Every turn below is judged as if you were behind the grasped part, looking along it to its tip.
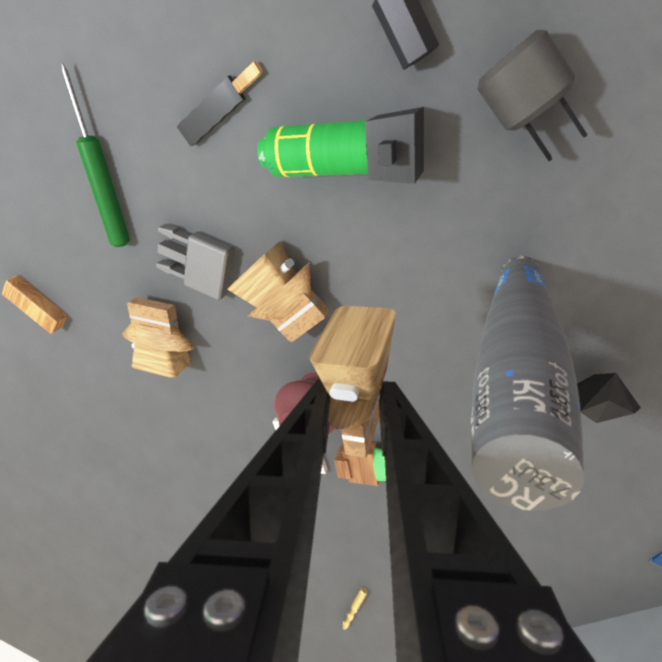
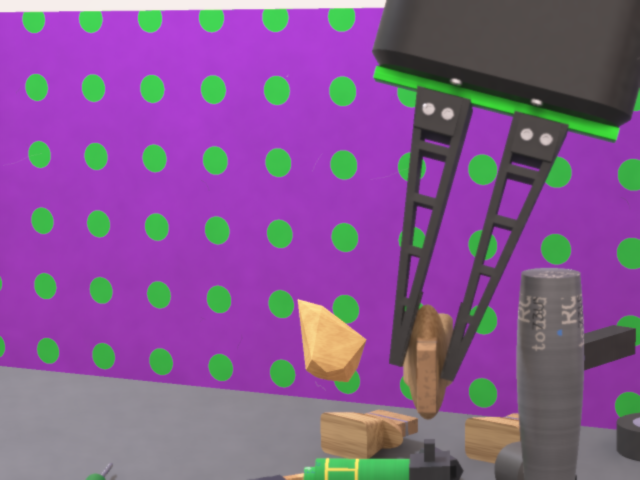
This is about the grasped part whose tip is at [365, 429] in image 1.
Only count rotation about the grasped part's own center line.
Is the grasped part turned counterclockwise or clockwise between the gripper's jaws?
clockwise
